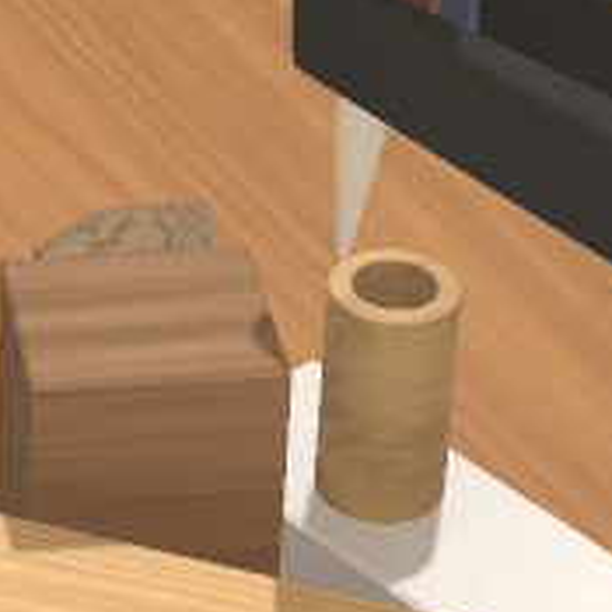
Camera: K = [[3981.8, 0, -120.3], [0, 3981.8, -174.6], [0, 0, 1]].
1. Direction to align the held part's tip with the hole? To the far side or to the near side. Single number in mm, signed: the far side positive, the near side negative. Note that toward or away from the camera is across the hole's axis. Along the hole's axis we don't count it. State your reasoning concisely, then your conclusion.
Tip at x=341, y=255, hole at x=394, y=285
Gap along the axis ≈ 11.4 mm
Pushed straight in, it lands at x=337, y=320
Its miss has a component of 40.5 px to the near side
Scale that way ≈ 3.81 px/mm
Offset = 40.5 / 3.81 = 10.6 mm
Answer: 10.6
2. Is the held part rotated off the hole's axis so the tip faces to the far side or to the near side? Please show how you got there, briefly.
If it were straight, the held part would be seen about 56° from end-on
It's seen about 52° from end-on
Its tail end leans 56 - 52 = 4° to the near side, so its tip points to the far side
Answer: far side
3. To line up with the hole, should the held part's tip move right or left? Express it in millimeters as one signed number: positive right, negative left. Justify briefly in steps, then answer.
Tip at x=341, y=255, hole at x=394, y=285
Gap along the axis ≈ 11.4 mm
Pushed straight in, it lands at x=337, y=320
Its miss has a component of 54.8 px left
Scale that way ≈ 6.8 px/mm
Offset = 54.8 / 6.8 = 8.1 mm
Answer: 8.1
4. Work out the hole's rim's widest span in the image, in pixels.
89
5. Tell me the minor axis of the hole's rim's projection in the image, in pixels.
49
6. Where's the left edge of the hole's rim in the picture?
x=350, y=281
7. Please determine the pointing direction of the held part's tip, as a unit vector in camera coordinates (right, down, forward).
[-0.06, 0.84, 0.53]
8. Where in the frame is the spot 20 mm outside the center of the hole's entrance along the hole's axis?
x=403, y=171
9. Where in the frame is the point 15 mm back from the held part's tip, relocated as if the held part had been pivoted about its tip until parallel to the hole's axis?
x=347, y=168
